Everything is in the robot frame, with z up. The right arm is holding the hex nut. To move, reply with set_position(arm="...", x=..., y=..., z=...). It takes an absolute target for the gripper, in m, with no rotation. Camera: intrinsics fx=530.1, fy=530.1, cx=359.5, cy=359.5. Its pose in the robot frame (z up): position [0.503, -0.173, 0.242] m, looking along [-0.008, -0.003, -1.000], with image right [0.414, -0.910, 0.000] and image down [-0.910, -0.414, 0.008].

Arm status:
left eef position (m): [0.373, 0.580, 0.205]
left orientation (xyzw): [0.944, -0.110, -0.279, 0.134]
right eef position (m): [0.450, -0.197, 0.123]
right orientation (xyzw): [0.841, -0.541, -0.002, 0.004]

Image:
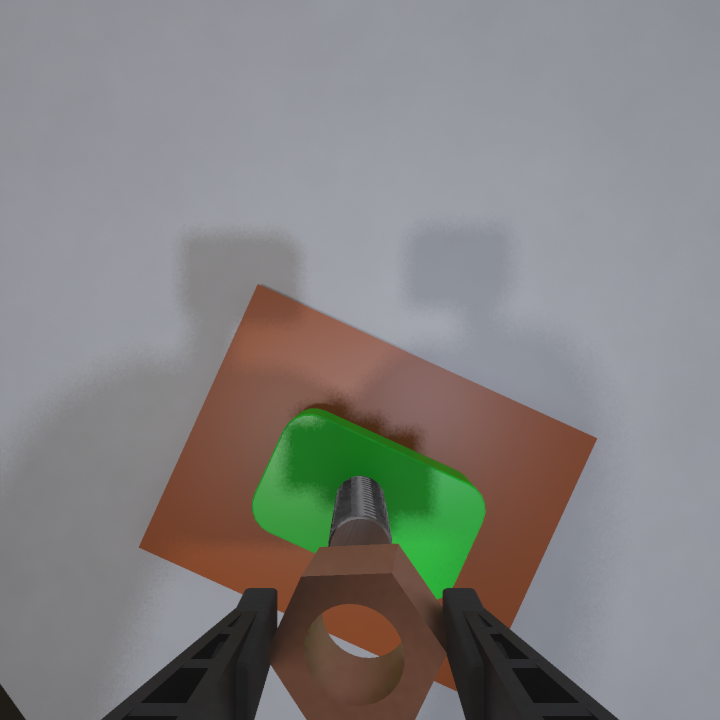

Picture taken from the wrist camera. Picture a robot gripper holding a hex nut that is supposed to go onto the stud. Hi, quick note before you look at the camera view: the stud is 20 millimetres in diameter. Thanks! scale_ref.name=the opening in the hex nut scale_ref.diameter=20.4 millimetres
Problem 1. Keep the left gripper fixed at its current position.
set_position(arm="left", x=0.373, y=0.580, z=0.205)
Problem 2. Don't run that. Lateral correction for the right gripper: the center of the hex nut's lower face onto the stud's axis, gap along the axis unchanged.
set_position(arm="right", x=0.451, y=-0.195, z=0.123)
